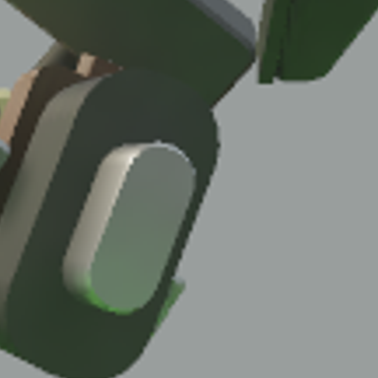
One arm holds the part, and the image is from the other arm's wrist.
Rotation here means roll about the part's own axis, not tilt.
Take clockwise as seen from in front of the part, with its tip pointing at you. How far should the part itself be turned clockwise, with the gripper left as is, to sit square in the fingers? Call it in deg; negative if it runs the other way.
15
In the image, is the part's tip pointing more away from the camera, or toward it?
toward
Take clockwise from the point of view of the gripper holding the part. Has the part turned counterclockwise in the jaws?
no
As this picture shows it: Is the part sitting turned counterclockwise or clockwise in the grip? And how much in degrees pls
15° counterclockwise
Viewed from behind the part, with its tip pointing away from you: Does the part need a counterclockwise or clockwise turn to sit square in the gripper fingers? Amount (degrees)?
15° counterclockwise
